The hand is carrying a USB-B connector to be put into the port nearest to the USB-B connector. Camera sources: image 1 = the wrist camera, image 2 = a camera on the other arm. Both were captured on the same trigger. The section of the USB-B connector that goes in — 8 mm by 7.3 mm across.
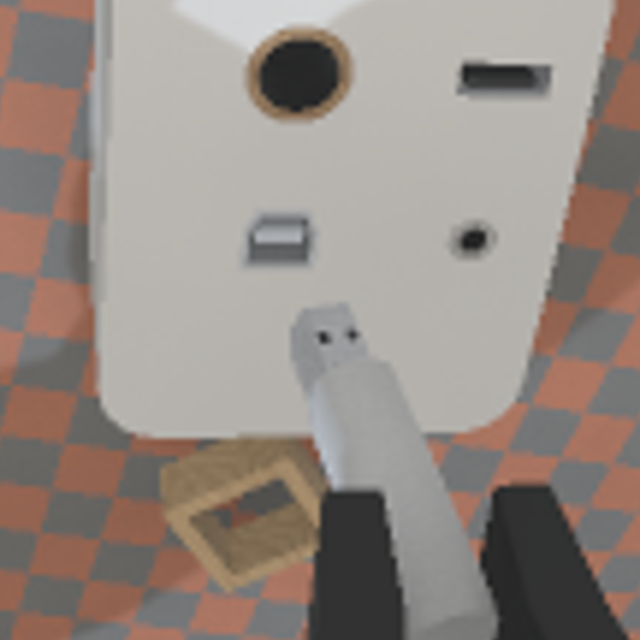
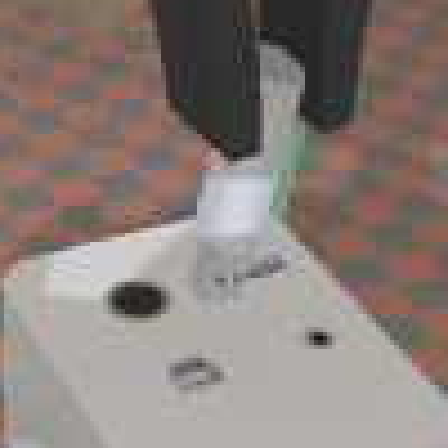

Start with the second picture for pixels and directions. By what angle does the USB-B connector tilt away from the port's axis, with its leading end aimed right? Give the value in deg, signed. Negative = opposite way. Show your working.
Leading end at (212, 290)
30 mm back along its center line: (247, 154)
If it were straight, that would be at (220, 150)
The difference has a component of 27.0 px right
At about 5.83 px/mm, that's 27.0 / 5.83 = 4.6 mm
Its tail end leans asin(4.6 / 30) = 9° that way, so its leading end points left
So: -9

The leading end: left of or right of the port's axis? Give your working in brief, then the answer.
Leading end at (212, 290), port at (194, 373)
Gap along the axis ≈ 18.3 mm
Pushed straight in, it lands at (207, 370)
Its miss has a component of 12.3 px right
Scale that way ≈ 5.4 px/mm
Offset = 12.3 / 5.4 = 2.3 mm
So: right

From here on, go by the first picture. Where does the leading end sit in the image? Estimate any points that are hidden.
(321, 326)

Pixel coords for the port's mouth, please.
(280, 239)

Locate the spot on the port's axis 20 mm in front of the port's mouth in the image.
(303, 334)

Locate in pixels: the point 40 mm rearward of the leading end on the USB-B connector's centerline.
(426, 583)

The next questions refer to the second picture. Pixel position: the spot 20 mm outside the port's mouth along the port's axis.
(199, 286)

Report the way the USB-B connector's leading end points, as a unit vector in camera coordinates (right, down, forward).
[-0.17, 0.83, 0.53]

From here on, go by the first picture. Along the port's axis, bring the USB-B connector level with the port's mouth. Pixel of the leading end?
(299, 240)

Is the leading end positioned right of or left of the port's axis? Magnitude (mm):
right, 2.4 mm

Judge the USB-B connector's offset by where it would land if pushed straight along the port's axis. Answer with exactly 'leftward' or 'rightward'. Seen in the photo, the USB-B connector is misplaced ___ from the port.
rightward
